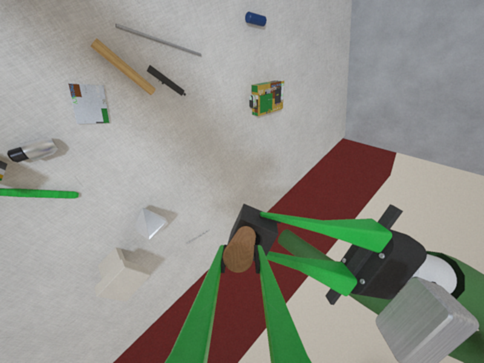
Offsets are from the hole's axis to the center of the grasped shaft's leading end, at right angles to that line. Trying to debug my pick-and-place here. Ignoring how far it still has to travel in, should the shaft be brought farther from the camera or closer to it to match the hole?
Farther

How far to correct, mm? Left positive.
-4.2 mm

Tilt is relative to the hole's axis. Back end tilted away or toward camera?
toward

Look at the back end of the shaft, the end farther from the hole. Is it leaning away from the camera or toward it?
Toward it
